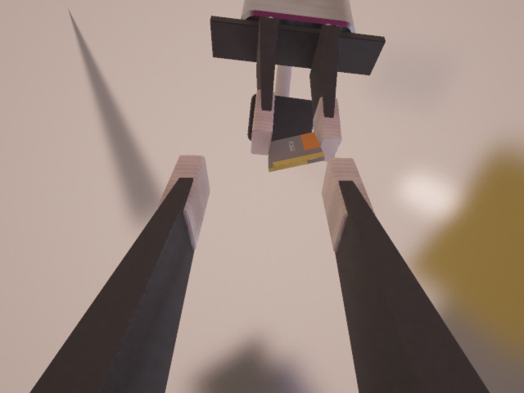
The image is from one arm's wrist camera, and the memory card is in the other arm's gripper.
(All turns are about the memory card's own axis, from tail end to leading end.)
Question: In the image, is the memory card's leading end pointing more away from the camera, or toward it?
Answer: Toward

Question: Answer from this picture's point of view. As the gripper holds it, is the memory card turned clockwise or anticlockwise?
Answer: Anticlockwise

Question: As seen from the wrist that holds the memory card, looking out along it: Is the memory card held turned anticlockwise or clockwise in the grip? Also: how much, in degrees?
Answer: 20° clockwise
